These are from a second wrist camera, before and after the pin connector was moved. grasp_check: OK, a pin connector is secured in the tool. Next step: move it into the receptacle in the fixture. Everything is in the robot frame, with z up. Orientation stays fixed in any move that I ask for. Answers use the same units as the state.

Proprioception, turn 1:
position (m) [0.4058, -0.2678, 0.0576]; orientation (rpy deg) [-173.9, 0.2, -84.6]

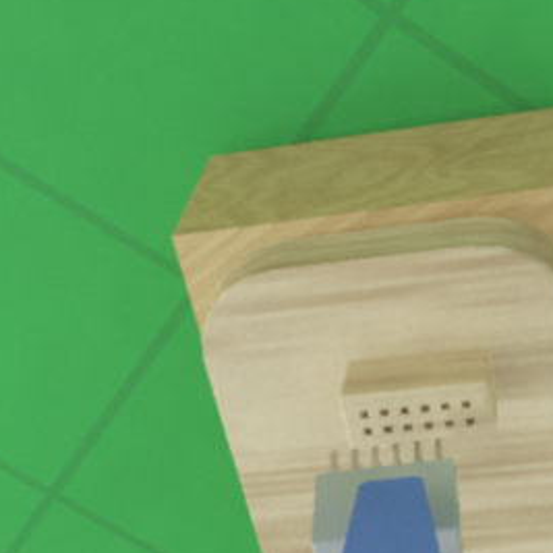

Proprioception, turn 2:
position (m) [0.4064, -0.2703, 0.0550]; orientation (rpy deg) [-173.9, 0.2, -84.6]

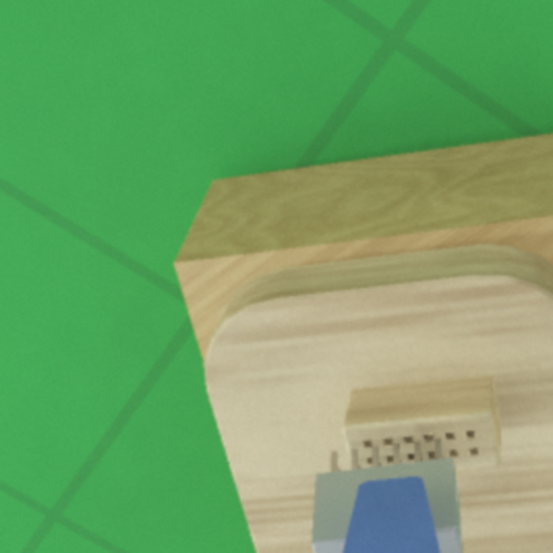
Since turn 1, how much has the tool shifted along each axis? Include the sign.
[0.0006, -0.0025, -0.0026]

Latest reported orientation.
[-173.9, 0.2, -84.6]

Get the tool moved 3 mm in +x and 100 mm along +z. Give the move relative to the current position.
[0.0030, 0.0000, 0.1000]
